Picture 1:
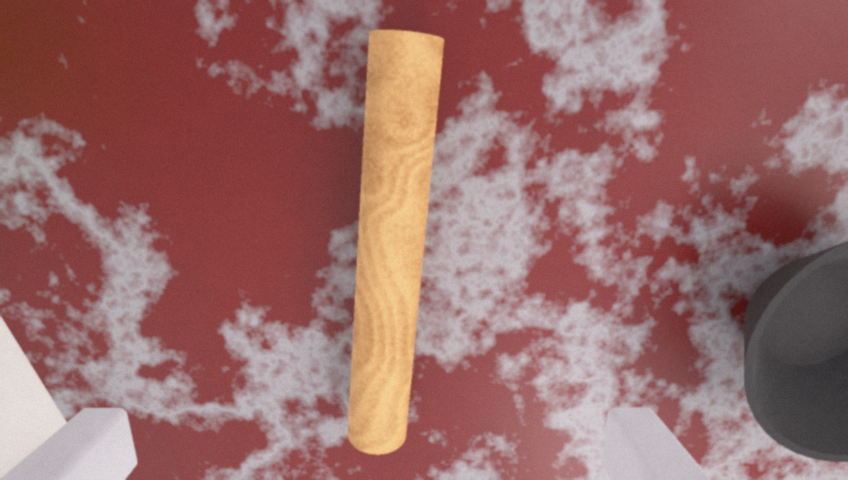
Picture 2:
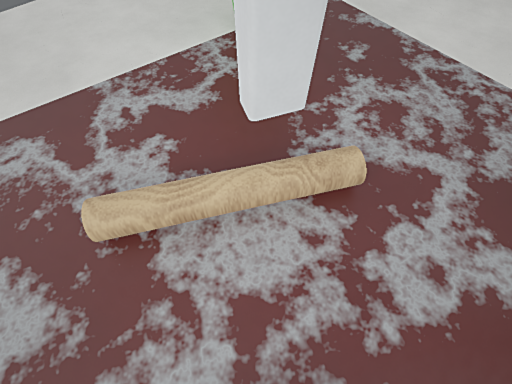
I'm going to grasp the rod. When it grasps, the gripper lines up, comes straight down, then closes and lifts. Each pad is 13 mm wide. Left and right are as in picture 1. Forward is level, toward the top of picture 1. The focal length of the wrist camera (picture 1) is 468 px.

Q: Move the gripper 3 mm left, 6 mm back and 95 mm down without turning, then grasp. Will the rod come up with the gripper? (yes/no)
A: no
